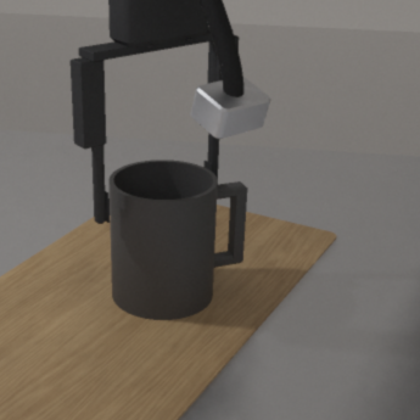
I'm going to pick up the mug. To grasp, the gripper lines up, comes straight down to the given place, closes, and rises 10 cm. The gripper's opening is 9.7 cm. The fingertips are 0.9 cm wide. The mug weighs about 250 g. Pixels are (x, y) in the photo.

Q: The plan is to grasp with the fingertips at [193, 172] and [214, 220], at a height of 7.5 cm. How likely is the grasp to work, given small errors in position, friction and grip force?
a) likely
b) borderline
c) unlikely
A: b
